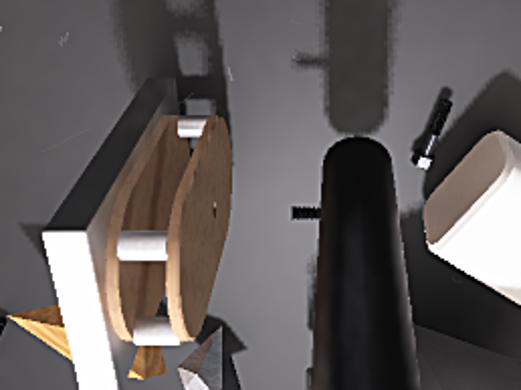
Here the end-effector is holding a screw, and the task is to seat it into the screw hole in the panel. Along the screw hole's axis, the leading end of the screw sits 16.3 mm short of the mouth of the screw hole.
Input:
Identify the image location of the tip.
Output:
[291, 212]
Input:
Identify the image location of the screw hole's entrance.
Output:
[214, 210]
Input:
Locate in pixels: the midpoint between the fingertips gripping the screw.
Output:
[356, 204]
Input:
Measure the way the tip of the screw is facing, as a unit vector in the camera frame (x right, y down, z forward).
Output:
[-1.00, -0.02, 0.00]
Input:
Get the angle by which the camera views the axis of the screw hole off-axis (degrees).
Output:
79°
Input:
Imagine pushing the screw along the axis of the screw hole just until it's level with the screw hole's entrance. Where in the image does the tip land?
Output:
[211, 212]
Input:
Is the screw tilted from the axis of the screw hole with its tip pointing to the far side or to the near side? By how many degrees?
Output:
Can't tell exactly from this view: probably between 25° to the near side and 8° to the far side. I'd look again from closer, or from another side.
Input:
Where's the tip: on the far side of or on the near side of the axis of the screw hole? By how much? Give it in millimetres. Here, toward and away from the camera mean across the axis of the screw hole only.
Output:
Unclear from this view: somewhere between 5.0 mm to the near side and 5.0 mm to the far side. I'd look again from closer, or from another side.
